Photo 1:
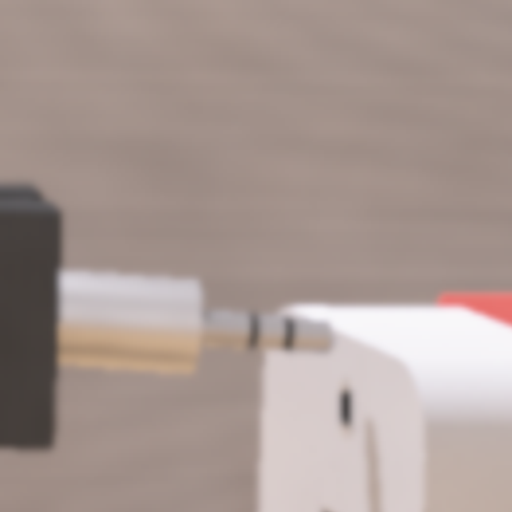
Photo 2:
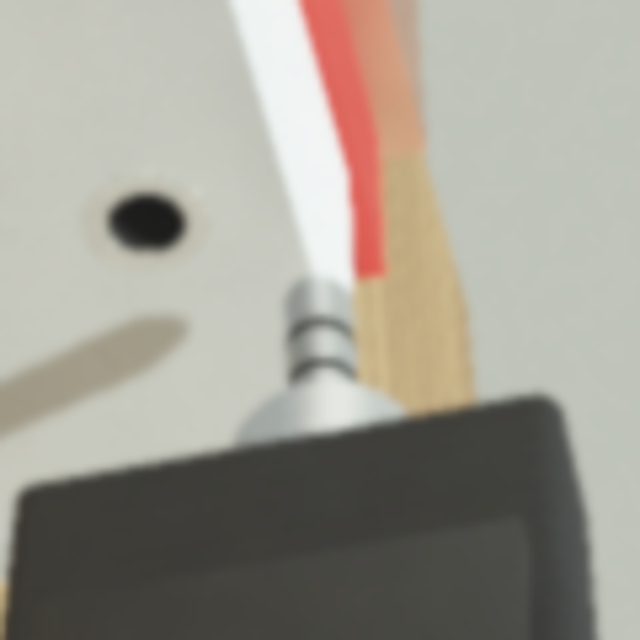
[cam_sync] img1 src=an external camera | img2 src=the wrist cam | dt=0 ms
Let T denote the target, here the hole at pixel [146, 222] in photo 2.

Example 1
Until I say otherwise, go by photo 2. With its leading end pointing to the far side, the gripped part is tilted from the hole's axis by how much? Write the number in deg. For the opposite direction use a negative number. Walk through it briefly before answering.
Leading end at (317, 298)
10 mm back along its center line: (324, 413)
If it were straight, that would be at (321, 434)
The difference has a component of 20.0 px to the near side
At about 15.04 px/mm, that's 20.0 / 15.04 = 1.3 mm
Its rear end leans asin(1.3 / 10) = 7° that way, so its leading end points to the far side
Answer: 7
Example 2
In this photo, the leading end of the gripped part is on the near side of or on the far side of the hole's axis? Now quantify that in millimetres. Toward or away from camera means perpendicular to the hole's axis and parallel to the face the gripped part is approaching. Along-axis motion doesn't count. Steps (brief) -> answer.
Photo 2: leading end at (317, 298), hole at (146, 222)
Photo 1: leading end at (333, 337), hole at (346, 407)
Let g be the gap along the axis, d the offset away from photo 2's camera, and s the offset to the right in photo 2
s ≈ 8.6 mm
In photo 2 it looks 3.6 mm out along the axis: 0.64 g + 0.76 d - 0.03 s = 3.6
In photo 1 it looks 1.2 mm out along the axis: 0.95 g - 0.29 d - 0.12 s = 1.2
Solving: g = 3.1 mm, d = 2.5 mm
Answer: far side, 2.5 mm
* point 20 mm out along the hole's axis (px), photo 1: (154, 405)
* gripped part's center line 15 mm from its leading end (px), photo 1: (183, 326)
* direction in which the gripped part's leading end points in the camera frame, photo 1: [1.00, 0.07, -0.03]
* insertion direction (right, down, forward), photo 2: [-0.03, -0.71, 0.70]
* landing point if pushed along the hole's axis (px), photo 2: (316, 258)
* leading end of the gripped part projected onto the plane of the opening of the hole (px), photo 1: (363, 337)
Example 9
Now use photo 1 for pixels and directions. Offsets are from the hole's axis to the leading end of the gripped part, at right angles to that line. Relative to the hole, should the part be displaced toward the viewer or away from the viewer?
Away from the viewer
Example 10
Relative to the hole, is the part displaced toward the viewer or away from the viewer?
Toward the viewer
